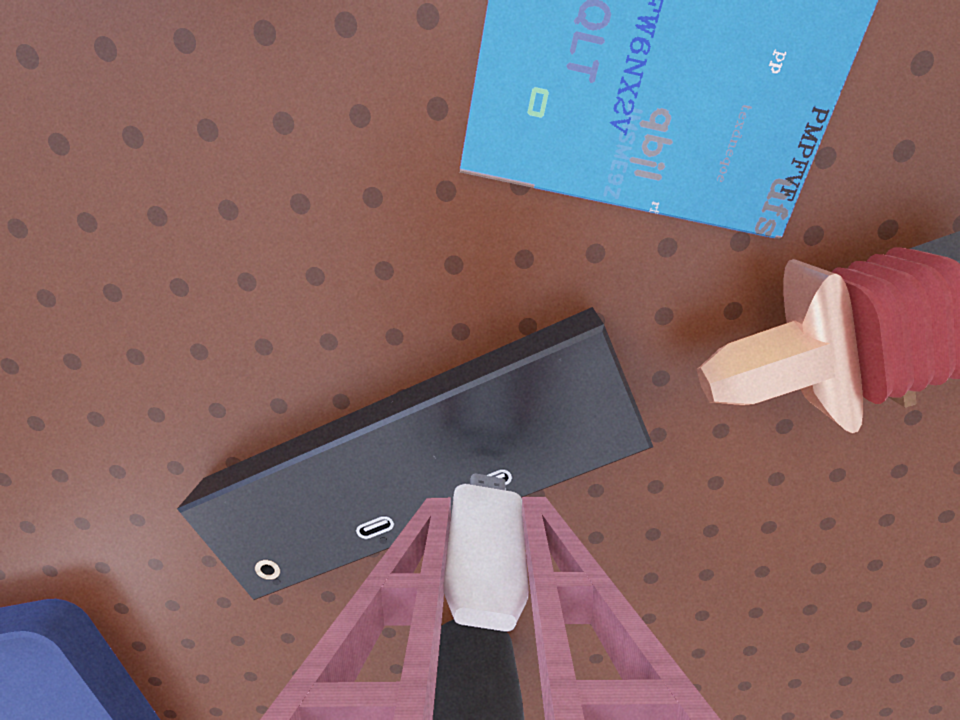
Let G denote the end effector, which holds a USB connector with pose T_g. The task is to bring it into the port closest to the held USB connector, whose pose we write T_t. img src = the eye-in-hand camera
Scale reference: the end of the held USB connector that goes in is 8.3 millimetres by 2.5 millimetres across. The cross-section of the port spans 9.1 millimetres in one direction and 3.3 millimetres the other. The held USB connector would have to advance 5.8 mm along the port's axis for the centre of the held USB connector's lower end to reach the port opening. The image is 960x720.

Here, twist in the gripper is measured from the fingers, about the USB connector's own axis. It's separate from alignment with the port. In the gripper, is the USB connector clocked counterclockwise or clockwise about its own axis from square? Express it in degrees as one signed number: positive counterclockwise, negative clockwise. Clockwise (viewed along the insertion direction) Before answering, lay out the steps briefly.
Across its tip, its midline runs from (471, 476) to (505, 482)
Square in the fingers, that would run from (470, 479) to (505, 479)
So it's rolled about 11° clockwise
So: -11
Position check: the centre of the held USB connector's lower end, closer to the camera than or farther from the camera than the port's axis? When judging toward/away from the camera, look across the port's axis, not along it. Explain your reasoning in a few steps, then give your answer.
Tip at (488, 479), port at (491, 481)
Gap along the axis ≈ 5.8 mm
Pushed straight in, it lands at (488, 465)
Its miss has a component of 15.8 px closer to the camera
Scale that way ≈ 3.42 px/mm
Offset = 15.8 / 3.42 = 4.6 mm
So: Closer
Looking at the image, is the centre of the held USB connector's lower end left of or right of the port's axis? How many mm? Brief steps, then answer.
Tip at (488, 479), port at (491, 481)
Gap along the axis ≈ 5.8 mm
Pushed straight in, it lands at (488, 465)
Its miss has a component of 3.5 px left
Scale that way ≈ 4.04 px/mm
Offset = 3.5 / 4.04 = 0.9 mm
So: Left, 0.9 mm
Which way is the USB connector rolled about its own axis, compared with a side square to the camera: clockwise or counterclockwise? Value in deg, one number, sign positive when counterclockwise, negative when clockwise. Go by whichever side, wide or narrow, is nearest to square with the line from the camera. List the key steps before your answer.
Across its tip, its midline runs from (471, 476) to (505, 482)
Square to the camera, that would run from (470, 479) to (505, 479)
So it's rolled about 10° clockwise
So: -10
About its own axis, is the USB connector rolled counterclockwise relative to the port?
No
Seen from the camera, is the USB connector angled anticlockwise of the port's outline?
No
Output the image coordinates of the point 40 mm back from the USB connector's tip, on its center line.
(485, 618)
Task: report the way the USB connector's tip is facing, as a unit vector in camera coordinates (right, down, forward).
[0.02, -0.38, 0.92]
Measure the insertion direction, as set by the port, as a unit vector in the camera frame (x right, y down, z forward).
[0.01, -0.38, 0.92]
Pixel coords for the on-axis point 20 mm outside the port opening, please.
(492, 535)
